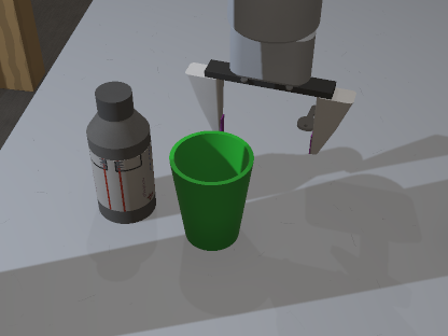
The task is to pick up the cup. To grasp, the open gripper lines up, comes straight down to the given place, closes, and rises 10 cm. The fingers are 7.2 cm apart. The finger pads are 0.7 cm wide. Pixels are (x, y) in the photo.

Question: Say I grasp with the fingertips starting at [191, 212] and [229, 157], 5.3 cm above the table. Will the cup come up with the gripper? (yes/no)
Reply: yes
